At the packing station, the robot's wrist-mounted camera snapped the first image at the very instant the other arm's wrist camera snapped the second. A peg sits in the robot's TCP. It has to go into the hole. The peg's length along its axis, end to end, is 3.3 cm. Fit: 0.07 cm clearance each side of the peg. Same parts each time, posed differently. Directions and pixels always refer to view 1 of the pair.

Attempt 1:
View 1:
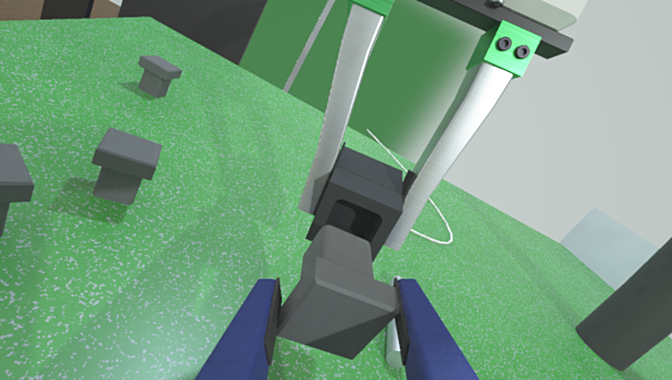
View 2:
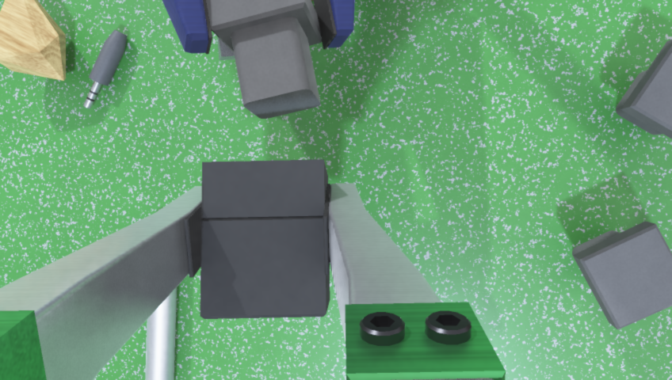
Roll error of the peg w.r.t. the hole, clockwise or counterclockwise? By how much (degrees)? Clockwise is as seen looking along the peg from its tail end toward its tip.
7.8 deg clockwise
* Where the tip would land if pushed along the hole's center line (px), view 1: [343, 222]

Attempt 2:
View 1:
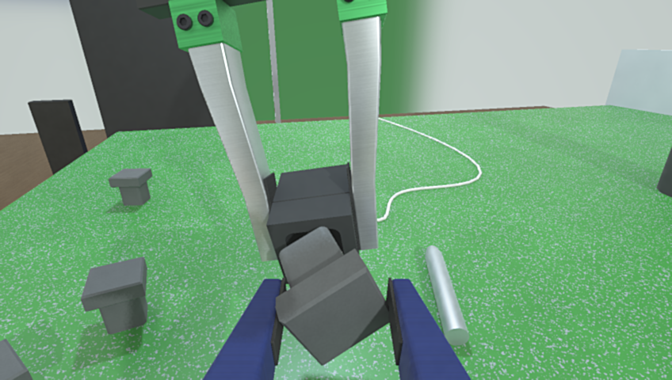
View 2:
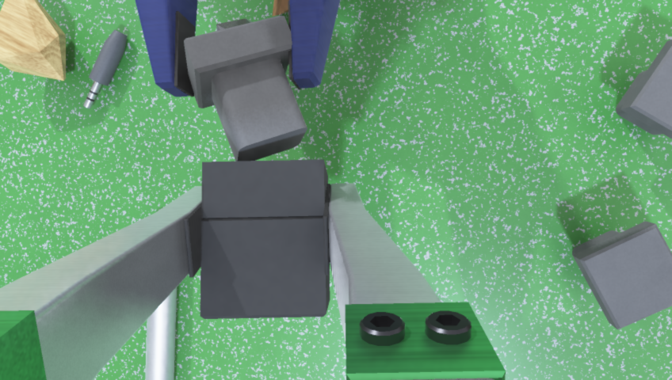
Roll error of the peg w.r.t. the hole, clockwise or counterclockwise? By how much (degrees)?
14.9 deg counterclockwise
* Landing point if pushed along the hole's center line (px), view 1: [313, 245]

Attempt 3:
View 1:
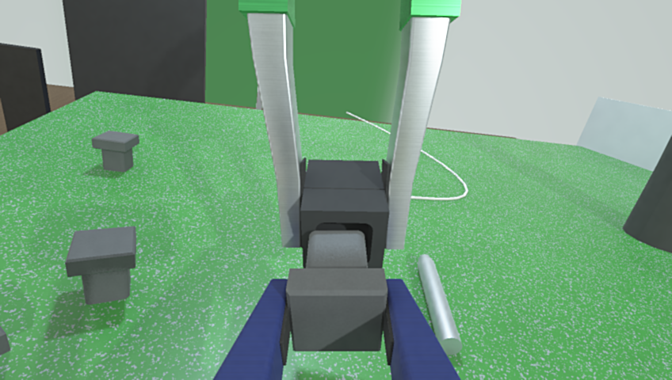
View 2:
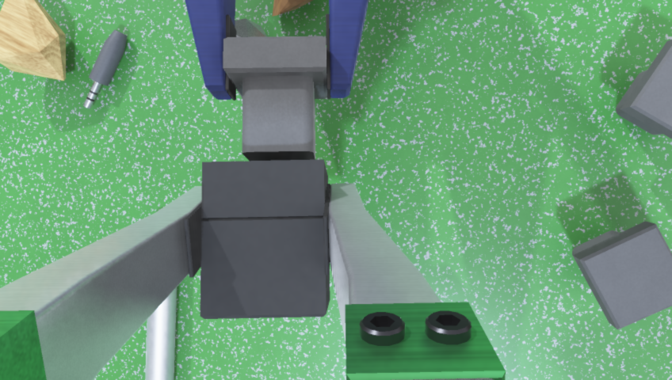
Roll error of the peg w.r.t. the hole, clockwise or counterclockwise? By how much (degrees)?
1.2 deg counterclockwise
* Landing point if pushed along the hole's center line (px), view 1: [336, 245]
